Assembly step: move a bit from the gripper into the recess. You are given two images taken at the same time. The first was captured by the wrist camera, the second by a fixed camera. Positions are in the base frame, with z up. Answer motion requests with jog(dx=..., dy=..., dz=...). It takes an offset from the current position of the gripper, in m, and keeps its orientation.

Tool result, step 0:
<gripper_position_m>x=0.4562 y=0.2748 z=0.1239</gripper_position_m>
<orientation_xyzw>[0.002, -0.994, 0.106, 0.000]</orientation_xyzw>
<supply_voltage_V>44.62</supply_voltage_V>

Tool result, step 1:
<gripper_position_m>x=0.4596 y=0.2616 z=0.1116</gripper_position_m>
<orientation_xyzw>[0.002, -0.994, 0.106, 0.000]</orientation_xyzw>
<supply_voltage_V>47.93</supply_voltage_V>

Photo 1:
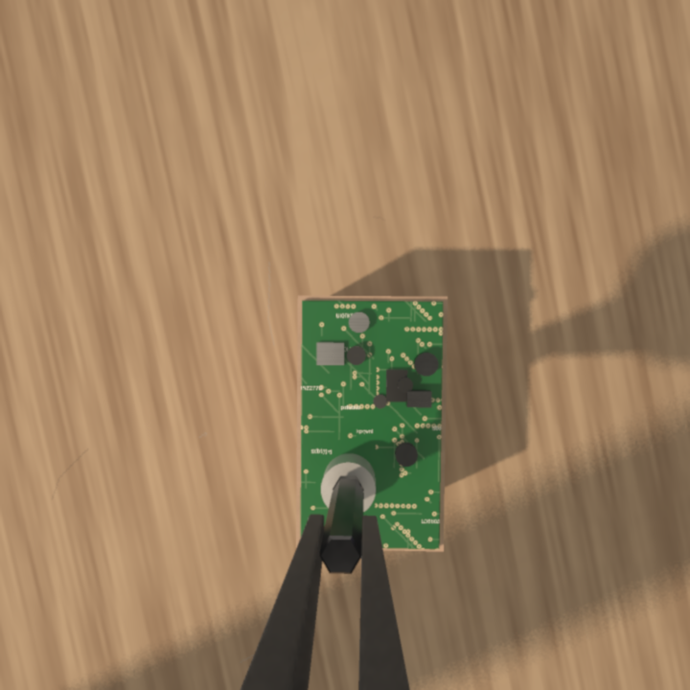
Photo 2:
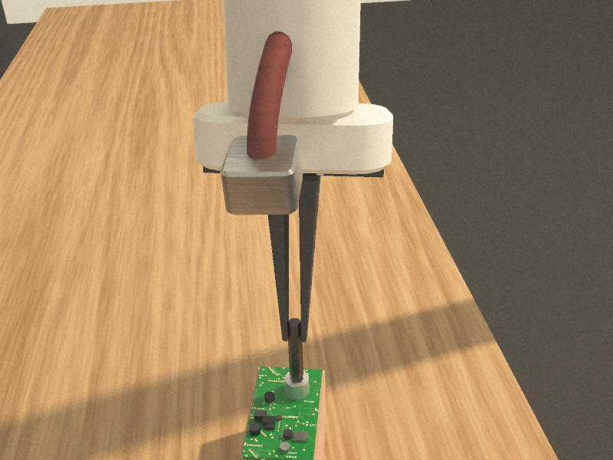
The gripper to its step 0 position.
jog(dx=-0.0034, dy=0.0132, dz=0.0123)

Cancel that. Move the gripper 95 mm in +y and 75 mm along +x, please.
jog(dx=0.0750, dy=0.0950, dz=0.0000)
